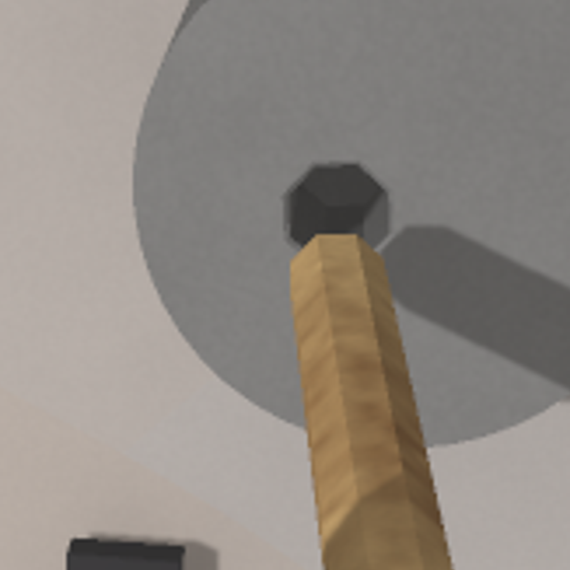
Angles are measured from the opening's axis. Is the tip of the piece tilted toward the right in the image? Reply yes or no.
no
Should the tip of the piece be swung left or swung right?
It should be swung right.
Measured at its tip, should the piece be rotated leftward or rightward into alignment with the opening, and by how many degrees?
Rightward, 5°
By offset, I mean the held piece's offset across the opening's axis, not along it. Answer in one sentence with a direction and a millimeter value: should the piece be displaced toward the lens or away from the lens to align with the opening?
It should be displaced 1 mm toward the lens.
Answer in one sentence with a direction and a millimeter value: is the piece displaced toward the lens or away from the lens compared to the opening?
It is displaced 1 mm away from the lens.
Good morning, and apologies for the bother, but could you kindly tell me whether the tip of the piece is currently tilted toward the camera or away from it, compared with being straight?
Toward
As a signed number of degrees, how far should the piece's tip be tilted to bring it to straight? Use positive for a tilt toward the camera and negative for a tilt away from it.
-3°
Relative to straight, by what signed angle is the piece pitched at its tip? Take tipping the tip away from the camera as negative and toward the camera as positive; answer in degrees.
+3°
